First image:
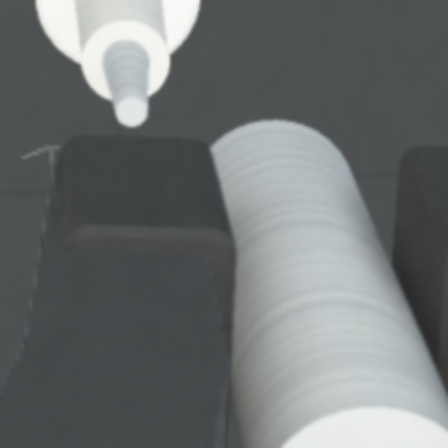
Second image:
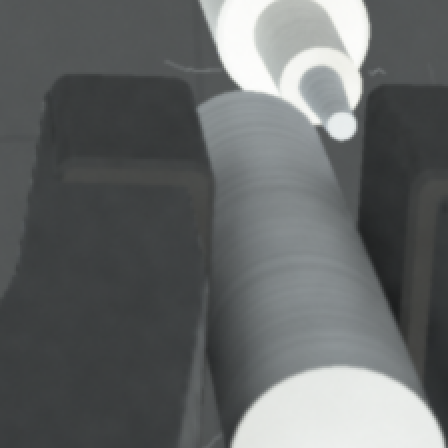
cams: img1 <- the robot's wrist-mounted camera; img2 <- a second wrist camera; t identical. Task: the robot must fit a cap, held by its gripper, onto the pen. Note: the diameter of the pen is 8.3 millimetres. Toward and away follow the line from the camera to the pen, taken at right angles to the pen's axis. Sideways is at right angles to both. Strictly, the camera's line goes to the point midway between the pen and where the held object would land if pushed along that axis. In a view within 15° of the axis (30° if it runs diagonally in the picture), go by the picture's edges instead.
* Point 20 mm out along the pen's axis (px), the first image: (145, 222)
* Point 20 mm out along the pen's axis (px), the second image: (389, 216)
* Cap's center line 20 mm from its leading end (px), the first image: (309, 317)
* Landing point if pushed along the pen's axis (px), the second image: (228, 109)
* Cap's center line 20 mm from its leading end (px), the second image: (281, 276)
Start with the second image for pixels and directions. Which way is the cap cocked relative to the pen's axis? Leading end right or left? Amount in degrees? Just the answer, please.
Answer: 1.3° right
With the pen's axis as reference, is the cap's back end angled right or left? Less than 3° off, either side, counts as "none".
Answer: none
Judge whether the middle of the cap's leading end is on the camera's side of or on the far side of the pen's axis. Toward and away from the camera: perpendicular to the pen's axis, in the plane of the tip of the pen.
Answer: Camera's side
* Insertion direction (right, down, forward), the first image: [0.04, -0.25, 0.97]
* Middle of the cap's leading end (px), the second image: (245, 159)
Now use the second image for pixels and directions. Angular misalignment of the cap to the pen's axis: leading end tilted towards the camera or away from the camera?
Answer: Towards
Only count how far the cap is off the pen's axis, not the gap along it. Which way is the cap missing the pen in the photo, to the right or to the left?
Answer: It's missing it to the left.
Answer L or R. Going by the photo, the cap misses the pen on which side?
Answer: L
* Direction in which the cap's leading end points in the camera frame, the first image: [0.04, -0.20, 0.98]
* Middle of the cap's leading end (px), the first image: (271, 196)
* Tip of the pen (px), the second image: (341, 126)
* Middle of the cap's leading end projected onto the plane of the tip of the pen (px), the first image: (254, 130)
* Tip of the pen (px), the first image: (131, 111)
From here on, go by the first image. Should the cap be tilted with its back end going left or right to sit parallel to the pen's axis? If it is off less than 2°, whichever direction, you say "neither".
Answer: neither
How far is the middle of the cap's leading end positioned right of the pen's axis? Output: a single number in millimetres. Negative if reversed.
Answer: +9.4
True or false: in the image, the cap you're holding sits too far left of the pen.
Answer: False
